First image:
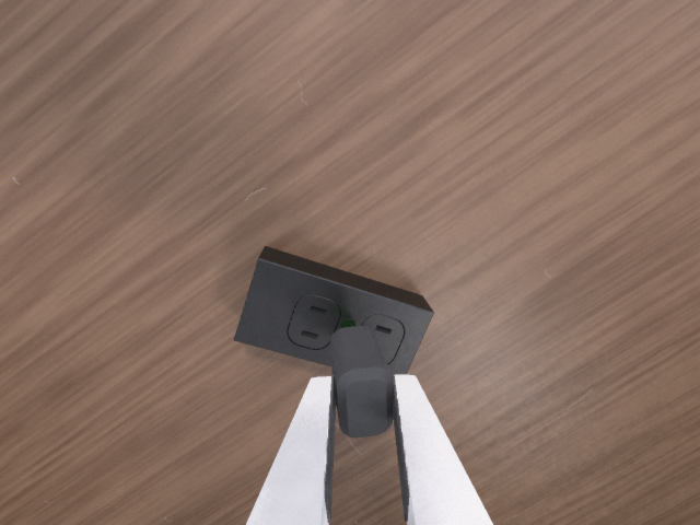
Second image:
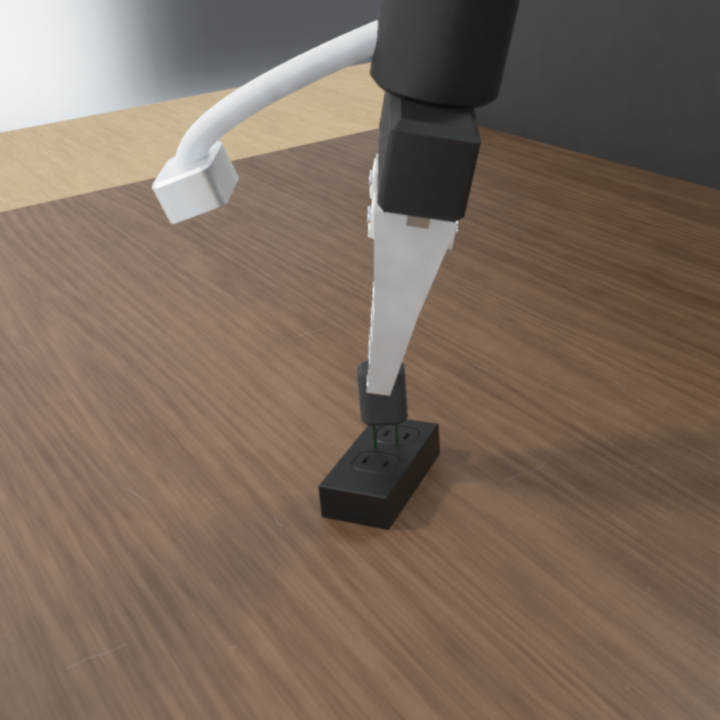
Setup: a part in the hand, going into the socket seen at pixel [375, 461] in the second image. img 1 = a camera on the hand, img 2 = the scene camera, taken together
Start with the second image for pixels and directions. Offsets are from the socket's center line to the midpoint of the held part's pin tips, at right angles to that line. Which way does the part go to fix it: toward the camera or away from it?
Toward the camera, 14.8 mm.
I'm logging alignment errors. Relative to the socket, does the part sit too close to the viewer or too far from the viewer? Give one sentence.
It sits too far from the viewer.
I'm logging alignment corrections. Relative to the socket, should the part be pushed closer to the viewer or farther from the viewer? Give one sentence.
It should be pushed closer to the viewer.
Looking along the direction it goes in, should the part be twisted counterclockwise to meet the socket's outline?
No.
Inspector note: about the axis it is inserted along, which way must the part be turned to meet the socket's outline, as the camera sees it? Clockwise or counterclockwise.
clockwise
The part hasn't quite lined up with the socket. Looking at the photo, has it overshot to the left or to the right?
It has overshot to the right.
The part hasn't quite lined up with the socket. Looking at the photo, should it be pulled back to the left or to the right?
It should be pulled back to the left.
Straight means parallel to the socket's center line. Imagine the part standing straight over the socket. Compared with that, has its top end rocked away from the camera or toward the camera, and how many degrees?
Away from the camera, 3 degrees.
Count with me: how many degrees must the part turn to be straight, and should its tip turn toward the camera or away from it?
3 degrees, away from the camera.
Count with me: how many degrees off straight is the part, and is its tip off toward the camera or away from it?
3 degrees, toward the camera.
